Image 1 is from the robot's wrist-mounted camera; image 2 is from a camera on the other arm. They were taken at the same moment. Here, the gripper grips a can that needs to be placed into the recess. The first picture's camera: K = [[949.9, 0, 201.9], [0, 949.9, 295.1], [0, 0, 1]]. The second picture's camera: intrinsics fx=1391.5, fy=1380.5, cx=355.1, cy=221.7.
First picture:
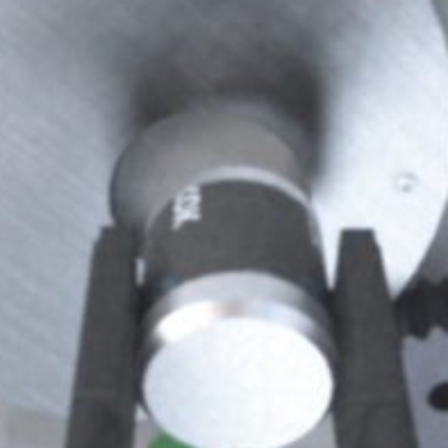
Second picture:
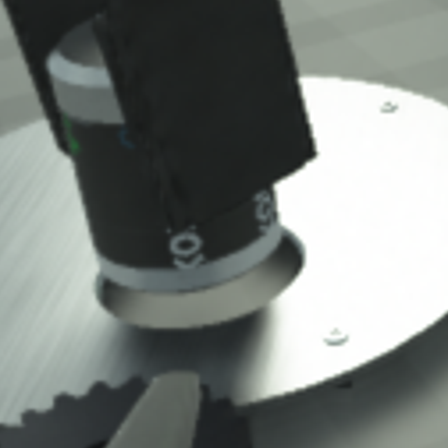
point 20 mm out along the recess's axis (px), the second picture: (179, 164)
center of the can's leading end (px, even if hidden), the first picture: (233, 236)
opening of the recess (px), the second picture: (201, 267)
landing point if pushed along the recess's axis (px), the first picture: (232, 216)
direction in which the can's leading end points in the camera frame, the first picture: [0.01, -0.62, 0.78]

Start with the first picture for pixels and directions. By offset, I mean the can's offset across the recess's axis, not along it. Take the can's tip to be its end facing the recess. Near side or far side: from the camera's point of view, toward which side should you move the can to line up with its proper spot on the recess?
Near side

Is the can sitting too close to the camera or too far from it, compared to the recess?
Too far
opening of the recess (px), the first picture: (209, 202)

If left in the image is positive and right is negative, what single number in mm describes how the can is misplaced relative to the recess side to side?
-4 mm

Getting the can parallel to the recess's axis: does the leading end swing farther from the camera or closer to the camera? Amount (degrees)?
0.0°
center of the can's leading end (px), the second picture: (192, 250)
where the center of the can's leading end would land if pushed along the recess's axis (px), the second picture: (198, 283)
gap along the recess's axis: 6 mm
